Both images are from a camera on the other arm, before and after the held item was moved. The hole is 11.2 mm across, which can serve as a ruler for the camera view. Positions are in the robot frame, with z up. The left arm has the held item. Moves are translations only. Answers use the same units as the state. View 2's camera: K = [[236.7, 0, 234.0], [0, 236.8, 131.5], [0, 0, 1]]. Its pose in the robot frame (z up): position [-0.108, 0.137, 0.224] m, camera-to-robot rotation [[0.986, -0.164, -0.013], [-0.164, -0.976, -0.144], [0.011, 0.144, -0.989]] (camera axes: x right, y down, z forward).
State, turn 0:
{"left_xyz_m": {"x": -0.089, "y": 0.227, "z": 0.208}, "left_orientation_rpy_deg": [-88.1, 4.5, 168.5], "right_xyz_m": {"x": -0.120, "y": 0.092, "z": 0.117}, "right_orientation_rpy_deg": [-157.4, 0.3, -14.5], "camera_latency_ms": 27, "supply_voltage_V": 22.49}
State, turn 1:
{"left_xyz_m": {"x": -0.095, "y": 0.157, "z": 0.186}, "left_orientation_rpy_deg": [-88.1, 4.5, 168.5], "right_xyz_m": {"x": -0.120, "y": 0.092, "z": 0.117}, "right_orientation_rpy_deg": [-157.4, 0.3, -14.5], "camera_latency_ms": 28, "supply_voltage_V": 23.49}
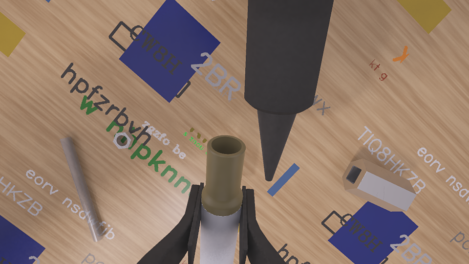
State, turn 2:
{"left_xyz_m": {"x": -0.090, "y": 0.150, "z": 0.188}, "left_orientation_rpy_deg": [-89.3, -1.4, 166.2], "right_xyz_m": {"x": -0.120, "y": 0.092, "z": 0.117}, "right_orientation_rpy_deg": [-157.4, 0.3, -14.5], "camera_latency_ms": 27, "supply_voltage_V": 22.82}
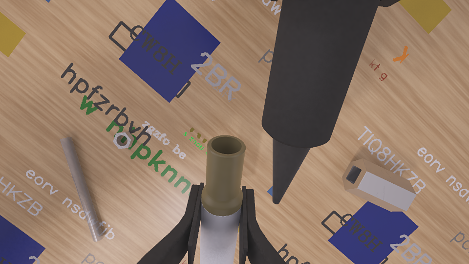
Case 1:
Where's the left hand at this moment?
{"x": -0.090, "y": 0.150, "z": 0.188}

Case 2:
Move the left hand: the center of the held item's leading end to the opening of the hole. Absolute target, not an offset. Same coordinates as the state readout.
{"x": -0.101, "y": 0.160, "z": 0.158}
